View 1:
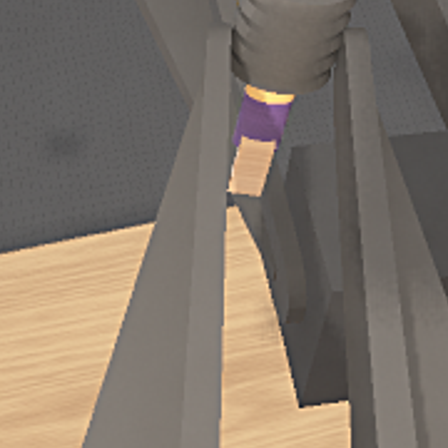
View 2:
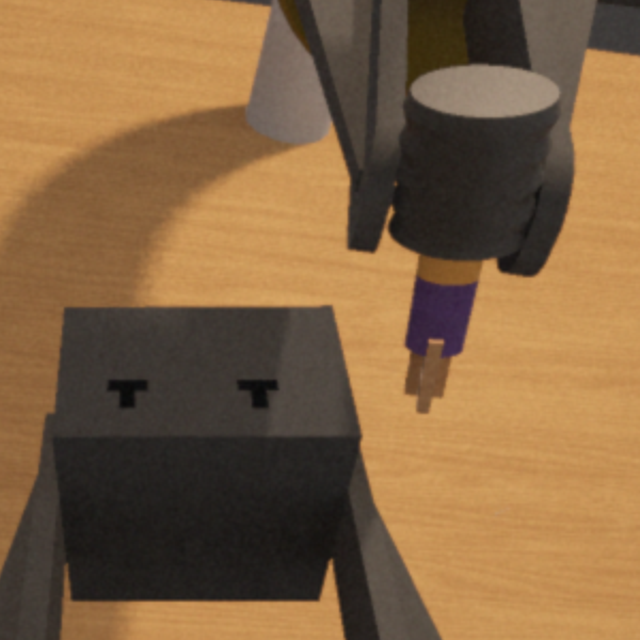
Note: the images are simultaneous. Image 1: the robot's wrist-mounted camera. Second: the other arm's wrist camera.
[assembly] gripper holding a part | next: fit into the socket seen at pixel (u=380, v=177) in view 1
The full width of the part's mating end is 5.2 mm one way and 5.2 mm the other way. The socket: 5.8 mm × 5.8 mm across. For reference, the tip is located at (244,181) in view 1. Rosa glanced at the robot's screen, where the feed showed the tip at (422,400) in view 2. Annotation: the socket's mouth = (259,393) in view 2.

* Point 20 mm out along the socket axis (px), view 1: (404,99)
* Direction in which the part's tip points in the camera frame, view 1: [-0.15, 0.69, 0.71]
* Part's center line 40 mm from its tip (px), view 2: (474,138)
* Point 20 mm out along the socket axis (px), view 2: (273,280)
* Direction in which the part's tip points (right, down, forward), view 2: [0.11, 0.68, 0.73]
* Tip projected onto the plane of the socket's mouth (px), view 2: (422,402)
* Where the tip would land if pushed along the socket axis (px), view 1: (244,182)

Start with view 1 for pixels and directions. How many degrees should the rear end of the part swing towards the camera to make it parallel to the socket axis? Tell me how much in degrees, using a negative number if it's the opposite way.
2.4

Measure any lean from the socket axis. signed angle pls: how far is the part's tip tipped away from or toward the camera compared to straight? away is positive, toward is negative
-2.4°

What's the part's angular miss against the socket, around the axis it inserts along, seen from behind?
14.2 degrees clockwise

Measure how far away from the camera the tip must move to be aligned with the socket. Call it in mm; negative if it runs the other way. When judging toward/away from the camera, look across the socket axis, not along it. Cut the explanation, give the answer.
7.4

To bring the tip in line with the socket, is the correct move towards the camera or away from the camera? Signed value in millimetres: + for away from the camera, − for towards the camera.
7.4

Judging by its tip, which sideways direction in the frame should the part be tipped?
Right

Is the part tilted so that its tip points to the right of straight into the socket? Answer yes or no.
no
